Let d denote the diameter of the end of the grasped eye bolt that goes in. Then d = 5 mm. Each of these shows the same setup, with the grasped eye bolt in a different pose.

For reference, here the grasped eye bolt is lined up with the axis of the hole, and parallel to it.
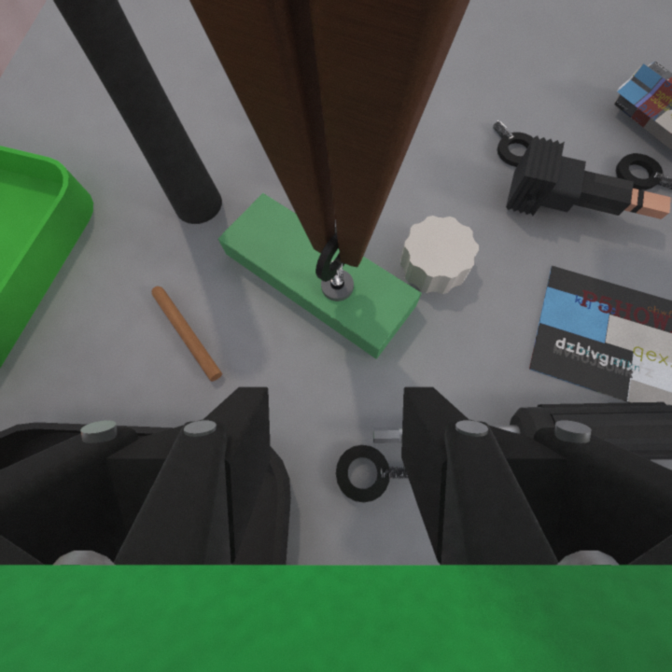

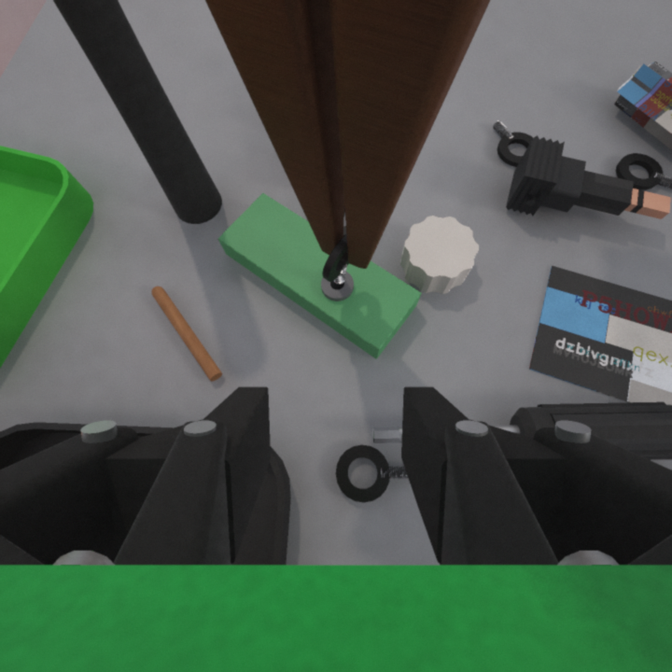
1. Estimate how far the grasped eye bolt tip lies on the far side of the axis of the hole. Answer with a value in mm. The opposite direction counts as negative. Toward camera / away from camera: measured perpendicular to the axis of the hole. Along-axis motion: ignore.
1.3
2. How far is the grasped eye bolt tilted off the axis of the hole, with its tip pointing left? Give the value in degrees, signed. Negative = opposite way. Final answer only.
4.3

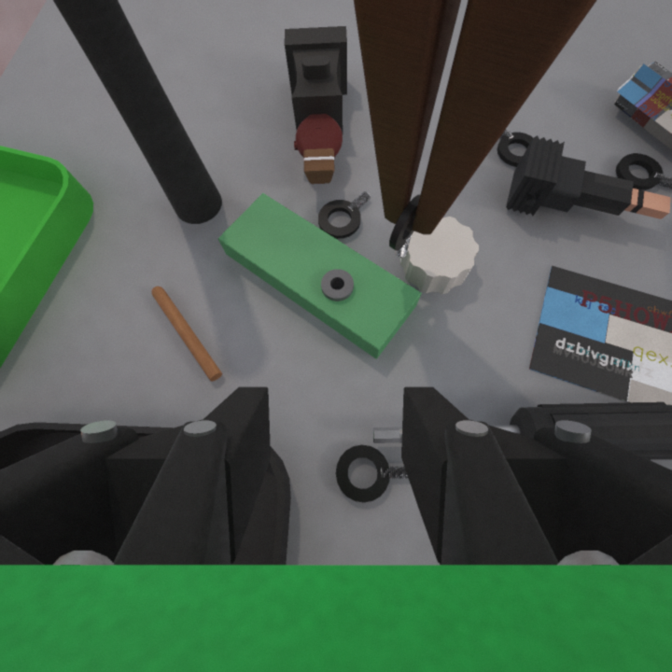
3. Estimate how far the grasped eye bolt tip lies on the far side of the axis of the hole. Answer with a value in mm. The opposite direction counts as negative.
14.3
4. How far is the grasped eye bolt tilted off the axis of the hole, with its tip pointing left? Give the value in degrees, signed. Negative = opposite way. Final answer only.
0.0

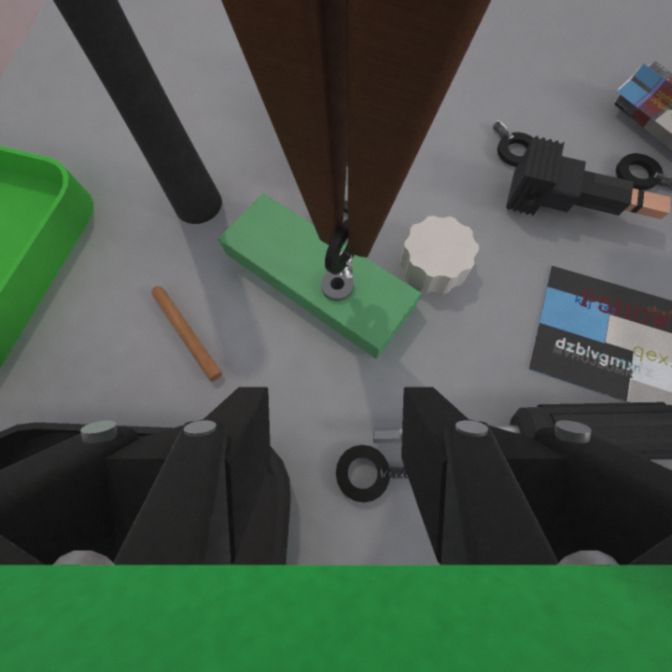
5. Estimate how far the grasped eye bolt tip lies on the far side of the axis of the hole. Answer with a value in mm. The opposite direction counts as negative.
-0.7
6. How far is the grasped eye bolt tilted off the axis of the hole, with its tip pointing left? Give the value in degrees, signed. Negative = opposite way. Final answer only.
-2.0

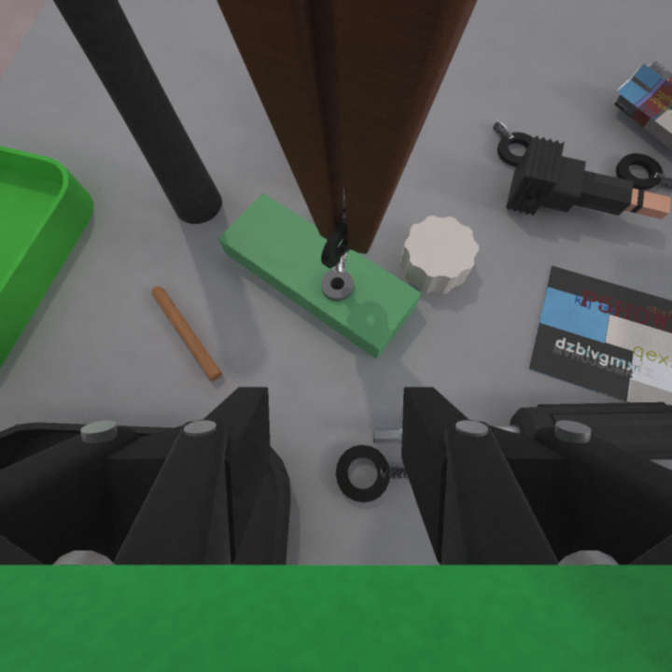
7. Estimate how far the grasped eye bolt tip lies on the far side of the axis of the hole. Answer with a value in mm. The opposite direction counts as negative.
1.9
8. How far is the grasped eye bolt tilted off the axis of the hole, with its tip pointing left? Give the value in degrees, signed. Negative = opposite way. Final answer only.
3.8

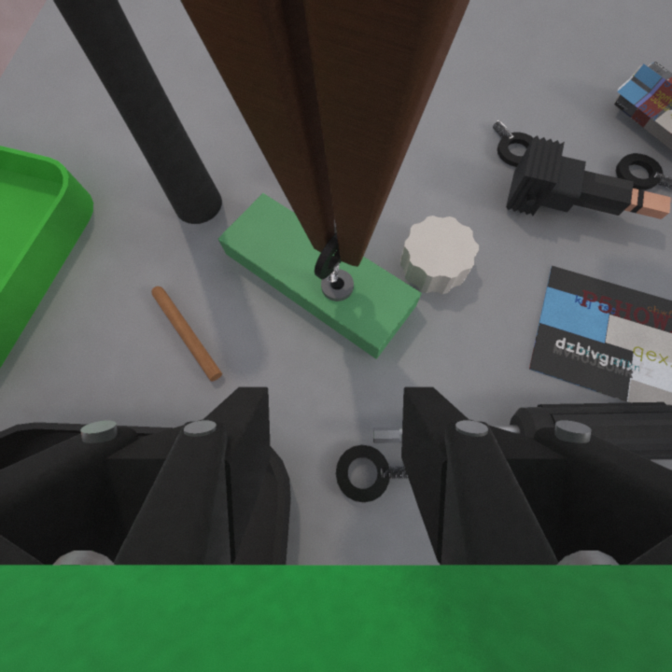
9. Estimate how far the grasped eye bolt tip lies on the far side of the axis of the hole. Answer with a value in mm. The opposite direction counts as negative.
1.6
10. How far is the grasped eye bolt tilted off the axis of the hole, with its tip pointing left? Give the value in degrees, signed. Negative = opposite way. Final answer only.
4.8

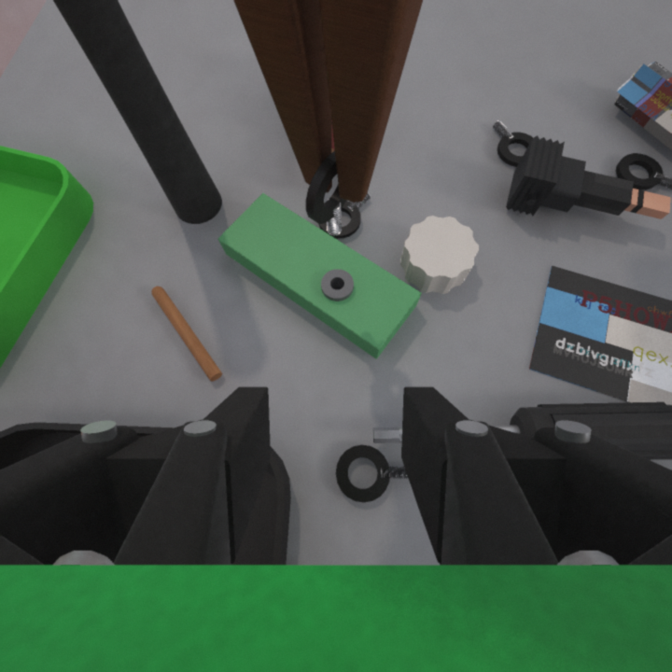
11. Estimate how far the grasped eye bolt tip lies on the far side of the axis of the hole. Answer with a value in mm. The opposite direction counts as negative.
1.2
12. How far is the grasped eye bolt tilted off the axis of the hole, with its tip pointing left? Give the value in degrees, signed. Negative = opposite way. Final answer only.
0.0

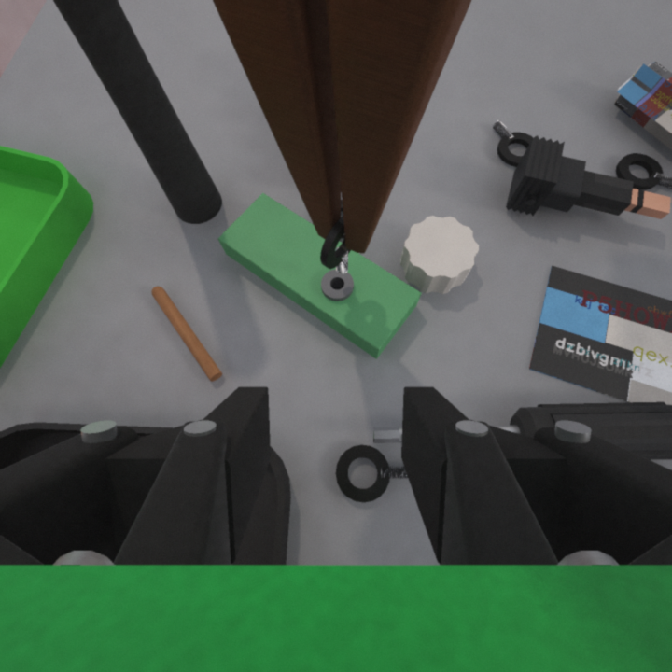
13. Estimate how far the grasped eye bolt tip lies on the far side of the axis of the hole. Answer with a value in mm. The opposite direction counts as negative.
1.5
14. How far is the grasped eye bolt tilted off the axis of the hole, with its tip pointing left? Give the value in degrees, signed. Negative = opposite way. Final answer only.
0.0
